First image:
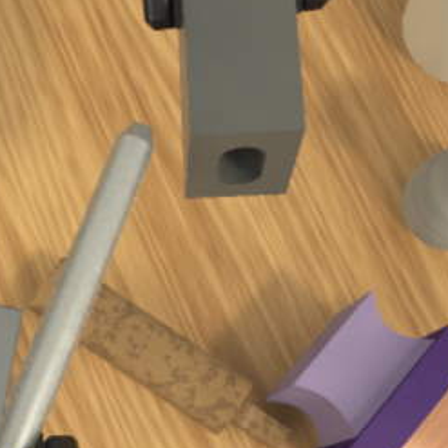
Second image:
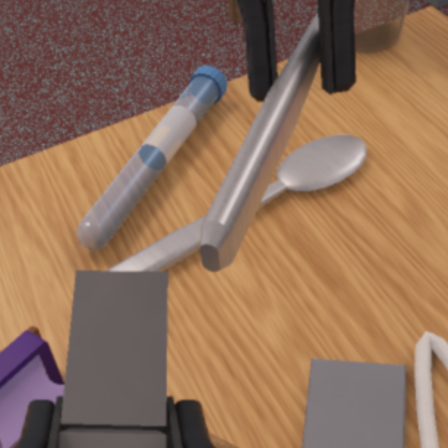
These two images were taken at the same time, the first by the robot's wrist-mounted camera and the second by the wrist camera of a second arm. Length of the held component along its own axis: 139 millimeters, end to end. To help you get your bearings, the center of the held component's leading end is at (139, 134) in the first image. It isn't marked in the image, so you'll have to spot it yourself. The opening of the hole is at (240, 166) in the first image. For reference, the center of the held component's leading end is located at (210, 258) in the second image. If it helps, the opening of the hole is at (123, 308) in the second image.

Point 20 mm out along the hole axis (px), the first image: (246, 269)
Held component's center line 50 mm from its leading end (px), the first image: (30, 404)
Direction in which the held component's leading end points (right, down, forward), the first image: [0.37, -0.90, 0.22]
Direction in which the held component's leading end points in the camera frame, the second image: [-0.41, 0.75, -0.52]
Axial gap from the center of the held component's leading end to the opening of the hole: 1.0 mm
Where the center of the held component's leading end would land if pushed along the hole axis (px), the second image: (210, 262)
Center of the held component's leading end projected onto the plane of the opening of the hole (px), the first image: (139, 128)

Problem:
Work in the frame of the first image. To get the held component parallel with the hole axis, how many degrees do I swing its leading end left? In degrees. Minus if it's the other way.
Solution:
21.3

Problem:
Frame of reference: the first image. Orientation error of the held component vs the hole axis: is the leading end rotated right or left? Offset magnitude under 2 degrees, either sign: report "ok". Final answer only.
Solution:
Right

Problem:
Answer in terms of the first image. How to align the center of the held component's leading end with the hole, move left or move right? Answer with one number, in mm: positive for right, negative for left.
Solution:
17.2

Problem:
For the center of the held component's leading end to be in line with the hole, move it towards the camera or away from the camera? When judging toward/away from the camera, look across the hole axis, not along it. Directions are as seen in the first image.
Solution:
Away

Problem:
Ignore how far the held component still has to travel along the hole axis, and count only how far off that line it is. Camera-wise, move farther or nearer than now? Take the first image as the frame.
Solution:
Farther

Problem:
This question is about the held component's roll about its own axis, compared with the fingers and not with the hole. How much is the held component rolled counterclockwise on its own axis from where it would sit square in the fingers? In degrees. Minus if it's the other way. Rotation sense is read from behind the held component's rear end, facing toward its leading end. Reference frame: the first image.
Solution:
0.5

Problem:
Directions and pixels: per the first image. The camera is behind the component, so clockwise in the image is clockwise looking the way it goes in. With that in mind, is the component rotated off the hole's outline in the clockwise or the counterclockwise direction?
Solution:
It's rotated off in the clockwise direction.

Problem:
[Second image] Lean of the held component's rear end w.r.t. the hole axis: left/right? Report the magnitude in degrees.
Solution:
Right, 21.4 degrees

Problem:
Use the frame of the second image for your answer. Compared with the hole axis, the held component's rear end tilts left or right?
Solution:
Right

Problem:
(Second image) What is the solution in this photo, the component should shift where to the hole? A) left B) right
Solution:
A

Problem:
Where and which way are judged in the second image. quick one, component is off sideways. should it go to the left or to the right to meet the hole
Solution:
to the left
